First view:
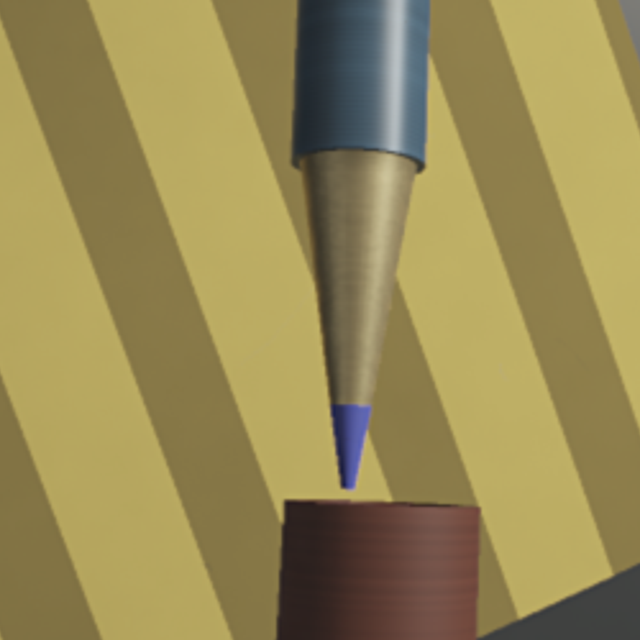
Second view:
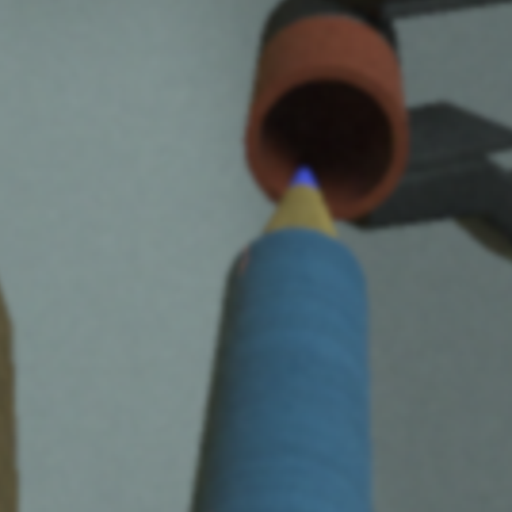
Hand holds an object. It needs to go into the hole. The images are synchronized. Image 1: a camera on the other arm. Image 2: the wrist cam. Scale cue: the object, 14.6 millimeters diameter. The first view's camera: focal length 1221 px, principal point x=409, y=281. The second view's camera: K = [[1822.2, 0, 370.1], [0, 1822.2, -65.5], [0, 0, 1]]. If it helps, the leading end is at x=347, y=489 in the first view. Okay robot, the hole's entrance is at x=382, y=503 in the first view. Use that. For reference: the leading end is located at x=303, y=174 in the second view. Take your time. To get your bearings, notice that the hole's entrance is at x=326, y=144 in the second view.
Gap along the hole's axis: 1.2 mm
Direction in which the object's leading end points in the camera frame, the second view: [-0.01, -0.23, 0.97]
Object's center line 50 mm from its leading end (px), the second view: x=291, y=364
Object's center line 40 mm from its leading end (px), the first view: x=359, y=114
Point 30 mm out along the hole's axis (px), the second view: x=323, y=237
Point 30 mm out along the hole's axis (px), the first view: x=394, y=212

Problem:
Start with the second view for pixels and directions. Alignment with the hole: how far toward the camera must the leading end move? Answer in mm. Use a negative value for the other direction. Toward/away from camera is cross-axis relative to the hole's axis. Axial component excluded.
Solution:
3.6
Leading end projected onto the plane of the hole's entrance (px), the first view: x=347, y=501
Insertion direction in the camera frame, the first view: [-0.04, 0.99, -0.16]

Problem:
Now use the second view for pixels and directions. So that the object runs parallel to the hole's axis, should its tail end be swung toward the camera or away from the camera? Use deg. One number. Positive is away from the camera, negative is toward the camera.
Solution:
-1
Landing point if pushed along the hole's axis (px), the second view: x=303, y=171
